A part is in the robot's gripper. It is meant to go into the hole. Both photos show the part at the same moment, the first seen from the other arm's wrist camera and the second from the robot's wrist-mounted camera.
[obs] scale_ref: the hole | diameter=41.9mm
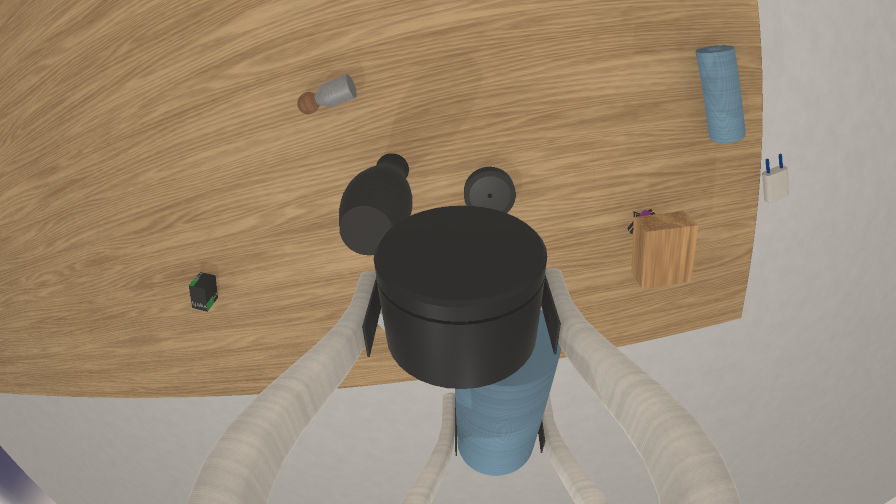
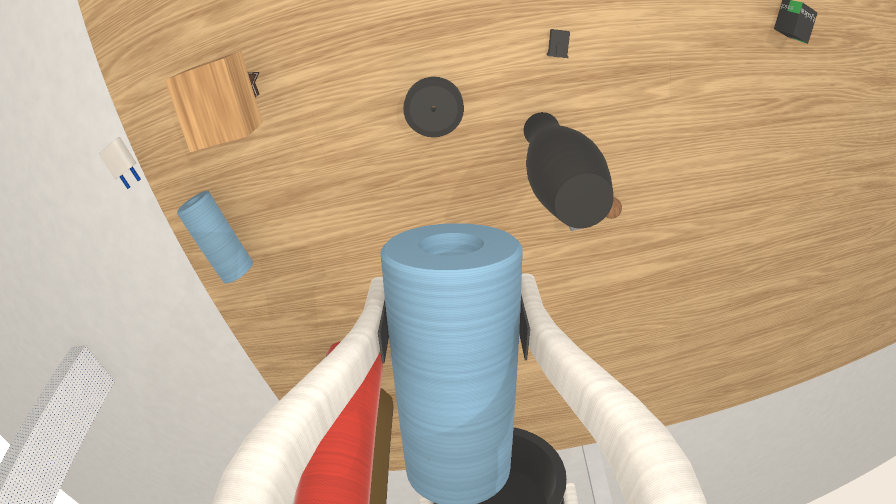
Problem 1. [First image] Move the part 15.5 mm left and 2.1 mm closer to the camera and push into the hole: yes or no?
No. Swing the part's tail end 6.8 degrees closer to the camera, pivoting on its tip. Then make that move, and push it straight in.
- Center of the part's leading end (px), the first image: (507, 339)
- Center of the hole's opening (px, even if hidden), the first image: (461, 329)
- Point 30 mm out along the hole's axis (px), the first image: (462, 385)
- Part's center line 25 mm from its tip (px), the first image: (503, 378)
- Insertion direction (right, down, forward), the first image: [-0.03, -0.82, -0.57]
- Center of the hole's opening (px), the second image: (500, 475)
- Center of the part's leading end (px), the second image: (458, 466)
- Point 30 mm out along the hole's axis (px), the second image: (505, 425)
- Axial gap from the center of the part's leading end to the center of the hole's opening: 6.1 mm
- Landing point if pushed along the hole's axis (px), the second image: (458, 475)
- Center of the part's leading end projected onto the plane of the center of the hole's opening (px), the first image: (508, 326)
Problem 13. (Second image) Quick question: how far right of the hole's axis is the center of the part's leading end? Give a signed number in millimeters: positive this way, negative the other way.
-15.7
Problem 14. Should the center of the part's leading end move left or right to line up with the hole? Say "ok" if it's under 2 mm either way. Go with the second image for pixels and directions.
Right
